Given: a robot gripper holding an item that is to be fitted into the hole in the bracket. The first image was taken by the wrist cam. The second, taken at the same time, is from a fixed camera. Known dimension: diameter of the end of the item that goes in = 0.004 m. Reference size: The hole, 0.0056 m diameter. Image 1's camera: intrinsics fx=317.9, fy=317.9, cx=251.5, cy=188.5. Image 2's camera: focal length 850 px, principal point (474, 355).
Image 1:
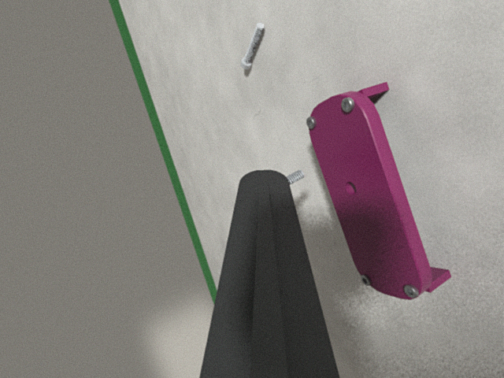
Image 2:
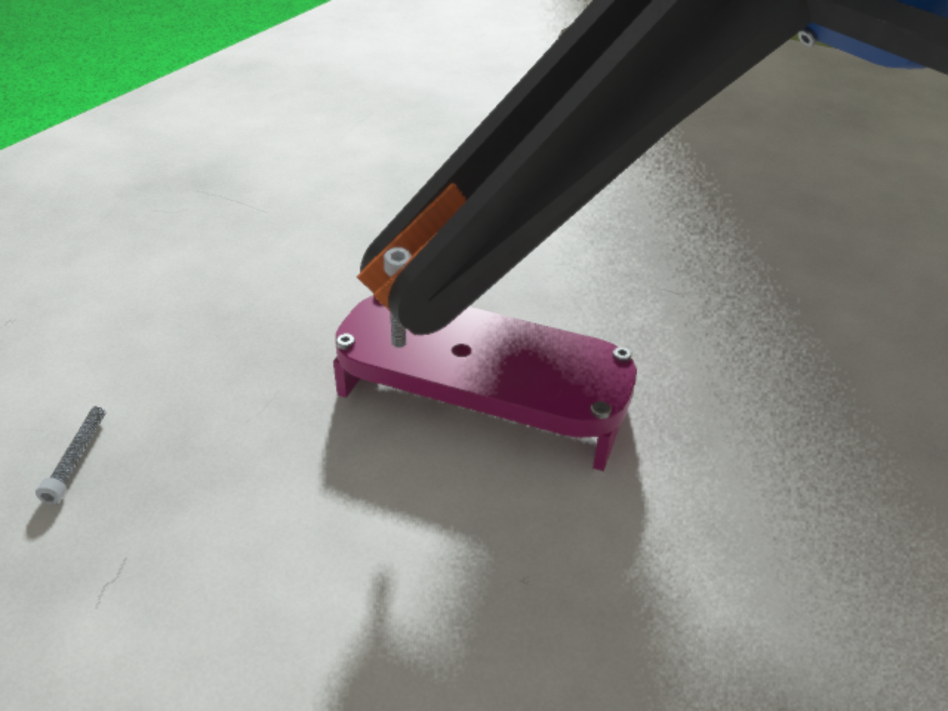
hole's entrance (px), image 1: (350, 188)
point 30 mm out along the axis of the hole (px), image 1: (288, 217)
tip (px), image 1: (301, 173)

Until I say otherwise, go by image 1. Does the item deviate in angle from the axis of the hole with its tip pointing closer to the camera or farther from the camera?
closer

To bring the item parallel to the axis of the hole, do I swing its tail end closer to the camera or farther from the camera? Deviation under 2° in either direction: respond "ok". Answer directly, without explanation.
closer
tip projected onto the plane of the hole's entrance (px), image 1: (320, 166)
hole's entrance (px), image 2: (461, 350)
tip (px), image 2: (399, 342)
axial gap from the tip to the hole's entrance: 9.9 mm

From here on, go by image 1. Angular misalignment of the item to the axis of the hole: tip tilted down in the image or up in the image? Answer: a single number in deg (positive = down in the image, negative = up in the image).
-5
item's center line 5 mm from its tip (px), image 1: (291, 178)
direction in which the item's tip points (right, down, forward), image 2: [-0.06, 0.63, 0.78]
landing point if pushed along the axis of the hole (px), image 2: (400, 371)

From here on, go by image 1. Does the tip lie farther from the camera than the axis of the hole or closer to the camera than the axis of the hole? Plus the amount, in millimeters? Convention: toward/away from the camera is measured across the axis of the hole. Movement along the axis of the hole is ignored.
12.0 mm farther
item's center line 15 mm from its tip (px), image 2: (398, 301)
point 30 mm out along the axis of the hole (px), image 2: (462, 256)

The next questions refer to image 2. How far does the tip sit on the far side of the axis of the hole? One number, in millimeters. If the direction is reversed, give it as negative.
-7.9

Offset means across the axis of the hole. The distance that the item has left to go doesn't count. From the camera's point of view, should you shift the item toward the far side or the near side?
The far side
